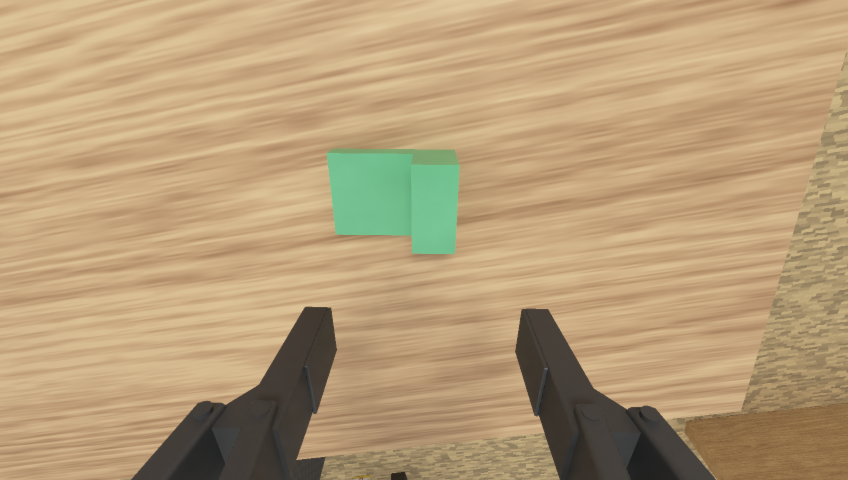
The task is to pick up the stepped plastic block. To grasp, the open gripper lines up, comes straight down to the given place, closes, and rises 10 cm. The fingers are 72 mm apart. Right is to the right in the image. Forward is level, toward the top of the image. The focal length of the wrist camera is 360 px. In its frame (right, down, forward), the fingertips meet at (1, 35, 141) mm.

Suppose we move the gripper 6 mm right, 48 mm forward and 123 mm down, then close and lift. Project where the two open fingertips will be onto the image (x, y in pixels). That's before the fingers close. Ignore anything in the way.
(379, 143) and (492, 144)

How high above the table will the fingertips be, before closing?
19 mm

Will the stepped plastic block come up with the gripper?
Yes

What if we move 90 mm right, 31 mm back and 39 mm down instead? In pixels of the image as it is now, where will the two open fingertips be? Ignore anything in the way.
(529, 327) and (666, 328)

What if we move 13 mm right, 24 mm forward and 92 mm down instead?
(388, 194) and (510, 195)

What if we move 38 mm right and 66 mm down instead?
(430, 250) and (559, 251)

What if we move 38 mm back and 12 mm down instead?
(349, 376) and (502, 378)
